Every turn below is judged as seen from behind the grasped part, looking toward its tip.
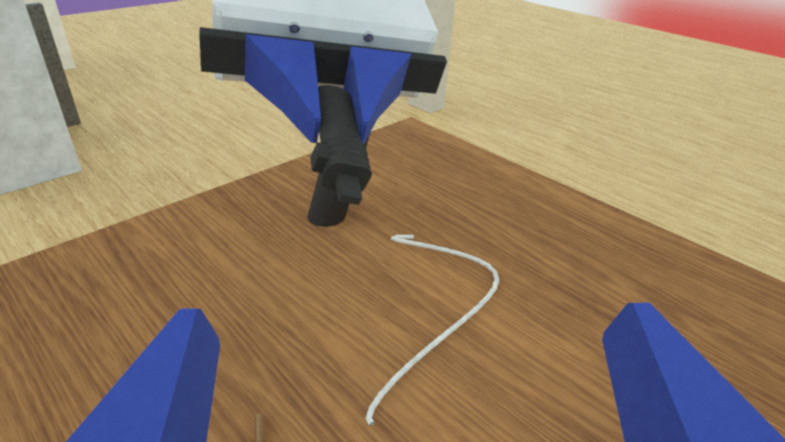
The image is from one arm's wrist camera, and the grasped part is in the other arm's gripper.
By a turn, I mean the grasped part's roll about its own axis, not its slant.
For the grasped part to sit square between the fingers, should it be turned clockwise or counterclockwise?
clockwise
